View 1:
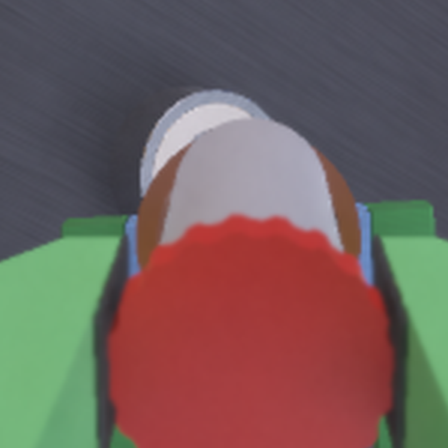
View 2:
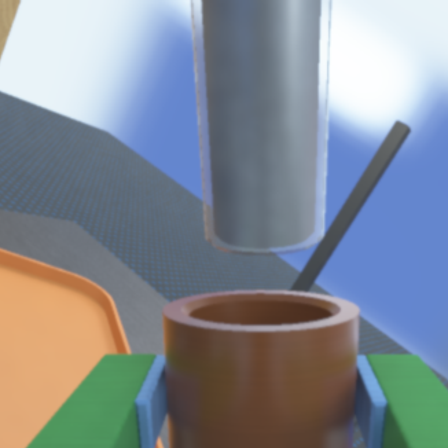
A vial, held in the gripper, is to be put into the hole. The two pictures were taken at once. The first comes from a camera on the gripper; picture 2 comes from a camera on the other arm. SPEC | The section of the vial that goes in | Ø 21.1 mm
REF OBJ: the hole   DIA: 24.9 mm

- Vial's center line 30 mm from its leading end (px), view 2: [261, 49]
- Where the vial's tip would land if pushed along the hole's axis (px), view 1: [250, 189]
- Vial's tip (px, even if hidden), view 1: [250, 191]
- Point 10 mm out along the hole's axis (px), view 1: [248, 245]
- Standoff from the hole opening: 10.8 mm

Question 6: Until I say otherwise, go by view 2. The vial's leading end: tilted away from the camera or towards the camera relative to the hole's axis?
Away
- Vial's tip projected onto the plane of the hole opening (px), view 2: [264, 298]
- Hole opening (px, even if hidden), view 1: [248, 240]

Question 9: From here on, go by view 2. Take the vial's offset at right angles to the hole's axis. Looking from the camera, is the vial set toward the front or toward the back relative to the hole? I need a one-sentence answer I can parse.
It is set toward the back.

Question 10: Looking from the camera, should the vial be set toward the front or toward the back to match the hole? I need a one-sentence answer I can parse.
It should be set toward the front.
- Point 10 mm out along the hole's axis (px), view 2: [260, 248]
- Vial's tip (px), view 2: [264, 239]

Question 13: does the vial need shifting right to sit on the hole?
no

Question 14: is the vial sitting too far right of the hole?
yes
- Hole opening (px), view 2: [260, 307]
